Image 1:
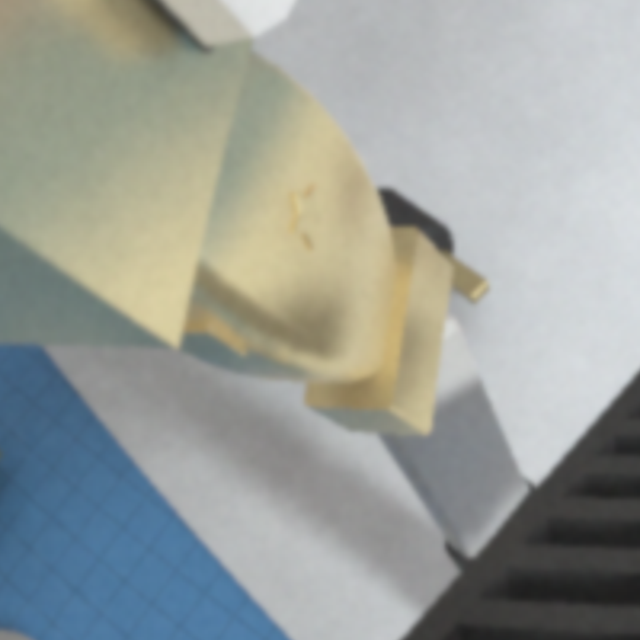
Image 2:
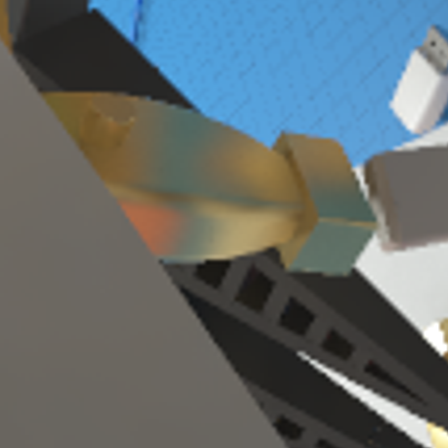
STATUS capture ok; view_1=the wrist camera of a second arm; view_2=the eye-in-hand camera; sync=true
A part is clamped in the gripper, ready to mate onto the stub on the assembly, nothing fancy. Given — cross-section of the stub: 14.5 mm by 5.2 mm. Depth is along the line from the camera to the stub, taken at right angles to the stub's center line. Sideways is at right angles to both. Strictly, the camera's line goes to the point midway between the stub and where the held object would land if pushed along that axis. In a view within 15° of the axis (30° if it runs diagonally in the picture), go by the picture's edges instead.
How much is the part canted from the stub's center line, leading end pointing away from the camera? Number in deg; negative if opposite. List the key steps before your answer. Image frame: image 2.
If it were straight, the part would be seen about 54° from end-on
It's seen about 58° from end-on
Its rear end leans 58 - 54 = 4° further from the camera, so its leading end points nearer to the camera
So: -4
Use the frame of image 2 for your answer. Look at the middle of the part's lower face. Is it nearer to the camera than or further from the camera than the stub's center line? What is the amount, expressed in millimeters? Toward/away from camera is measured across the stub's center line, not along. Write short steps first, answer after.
Image 2: leading end at (344, 206), stub at (375, 204)
Image 1: leading end at (400, 348), stub at (401, 351)
Let g be the gap along the axis, d the offset away from image 2's camera, and s the offset downward in image 2
s ≈ -0.3 mm
In image 2 it looks 4.6 mm out along the axis: 0.79 g + 0.61 d = 4.6
In image 1 it looks 0.3 mm out along the axis: 0.56 g - 0.81 d + 0.15 s = 0.3
Solving: g = 4.0 mm, d = 2.3 mm
So: further, 2.3 mm
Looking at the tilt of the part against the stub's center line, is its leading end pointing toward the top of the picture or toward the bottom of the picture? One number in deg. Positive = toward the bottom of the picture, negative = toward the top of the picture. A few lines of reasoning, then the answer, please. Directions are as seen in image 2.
Leading end at (344, 206)
30 mm back along its center line: (156, 178)
If it were straight, that would be at (159, 227)
The difference has a component of 49.6 px toward the top of the picture
At about 7.45 px/mm, that's 49.6 / 7.45 = 6.7 mm
Its rear end leans asin(6.7 / 30) = 13° that way, so its leading end points toward the bottom of the picture
So: 13
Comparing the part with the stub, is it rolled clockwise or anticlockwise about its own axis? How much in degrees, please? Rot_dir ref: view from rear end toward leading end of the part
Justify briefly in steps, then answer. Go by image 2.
Across its leading end, its midline runs from (328, 231) to (360, 180)
Matched to the stub, that would run from (325, 216) to (363, 195)
So it's rolled about 30° anticlockwise
So: anticlockwise, 30°
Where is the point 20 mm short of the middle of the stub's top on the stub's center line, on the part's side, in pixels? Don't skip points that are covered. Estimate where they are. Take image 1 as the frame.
(349, 249)
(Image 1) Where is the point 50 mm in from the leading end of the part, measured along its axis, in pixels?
(128, 120)
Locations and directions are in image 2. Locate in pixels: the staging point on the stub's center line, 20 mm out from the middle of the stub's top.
(259, 219)
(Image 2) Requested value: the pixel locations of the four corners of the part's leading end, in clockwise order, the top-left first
(339, 138), (381, 226), (347, 278), (310, 188)
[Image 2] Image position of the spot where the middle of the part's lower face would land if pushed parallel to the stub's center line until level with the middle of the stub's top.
(365, 203)
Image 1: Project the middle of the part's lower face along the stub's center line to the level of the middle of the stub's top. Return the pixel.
(410, 366)
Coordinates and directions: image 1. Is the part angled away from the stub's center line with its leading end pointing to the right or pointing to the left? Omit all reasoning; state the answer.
right
